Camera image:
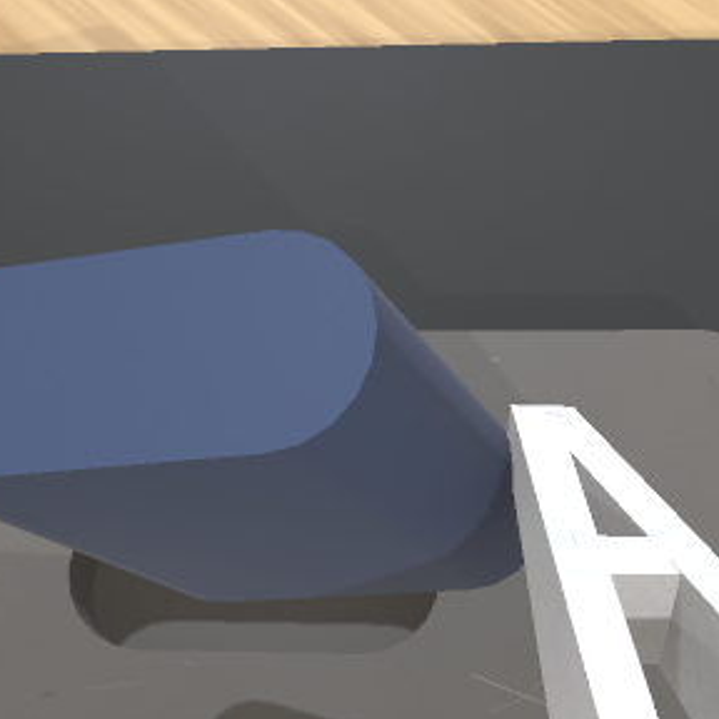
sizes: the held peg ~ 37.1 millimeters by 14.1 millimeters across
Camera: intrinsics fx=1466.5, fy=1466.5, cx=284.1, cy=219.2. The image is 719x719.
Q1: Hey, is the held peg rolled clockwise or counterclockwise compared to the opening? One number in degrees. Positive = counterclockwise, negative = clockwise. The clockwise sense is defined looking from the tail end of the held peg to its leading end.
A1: 1

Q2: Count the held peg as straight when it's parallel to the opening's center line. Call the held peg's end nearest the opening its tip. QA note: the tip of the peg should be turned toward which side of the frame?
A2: Left

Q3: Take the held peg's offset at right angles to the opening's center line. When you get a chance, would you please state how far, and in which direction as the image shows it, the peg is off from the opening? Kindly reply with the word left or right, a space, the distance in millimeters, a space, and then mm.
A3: right 10.9 mm

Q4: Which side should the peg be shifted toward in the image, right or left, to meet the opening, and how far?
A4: Left, 10.9 mm

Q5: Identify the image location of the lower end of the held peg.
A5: (342, 516)

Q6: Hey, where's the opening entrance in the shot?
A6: (251, 571)

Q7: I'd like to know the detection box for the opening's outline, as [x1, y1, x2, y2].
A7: [69, 493, 437, 653]

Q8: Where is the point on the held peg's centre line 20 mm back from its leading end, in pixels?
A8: (258, 463)

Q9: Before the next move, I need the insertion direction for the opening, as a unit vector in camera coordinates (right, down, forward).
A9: [0.09, 0.40, 0.91]

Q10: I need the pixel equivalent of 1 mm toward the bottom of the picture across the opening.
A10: 9.6

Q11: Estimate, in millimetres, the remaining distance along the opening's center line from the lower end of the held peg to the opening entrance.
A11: Can't tell exactly when looking along the axis: roughly 14 to 31 mm. A look from the side would help.

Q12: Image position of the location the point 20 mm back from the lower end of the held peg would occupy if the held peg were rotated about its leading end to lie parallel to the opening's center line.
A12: (327, 459)

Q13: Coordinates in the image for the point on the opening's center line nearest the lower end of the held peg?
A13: (221, 521)

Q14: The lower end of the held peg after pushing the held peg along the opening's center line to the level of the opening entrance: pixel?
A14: (355, 567)
